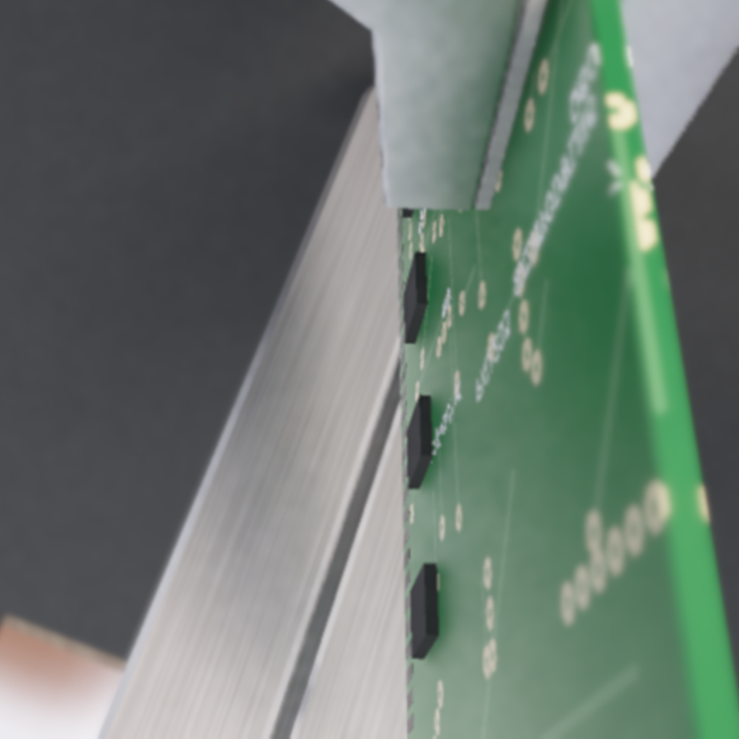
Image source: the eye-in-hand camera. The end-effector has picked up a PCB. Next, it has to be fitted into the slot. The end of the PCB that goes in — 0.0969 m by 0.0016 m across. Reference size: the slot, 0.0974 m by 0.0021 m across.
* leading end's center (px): [407, 355]
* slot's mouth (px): [384, 420]
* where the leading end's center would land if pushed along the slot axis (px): [384, 465]

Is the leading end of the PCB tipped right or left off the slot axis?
left

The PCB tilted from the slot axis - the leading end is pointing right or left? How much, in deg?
left, 2.4°

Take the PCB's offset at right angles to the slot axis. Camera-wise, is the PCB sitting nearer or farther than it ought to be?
nearer

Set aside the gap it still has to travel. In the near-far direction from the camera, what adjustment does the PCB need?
Move it farther from the camera.

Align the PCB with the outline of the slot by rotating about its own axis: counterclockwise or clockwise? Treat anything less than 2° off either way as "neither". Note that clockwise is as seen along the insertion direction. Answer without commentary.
clockwise

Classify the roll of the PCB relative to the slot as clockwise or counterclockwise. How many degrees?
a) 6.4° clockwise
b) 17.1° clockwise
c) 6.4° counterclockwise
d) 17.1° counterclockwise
d
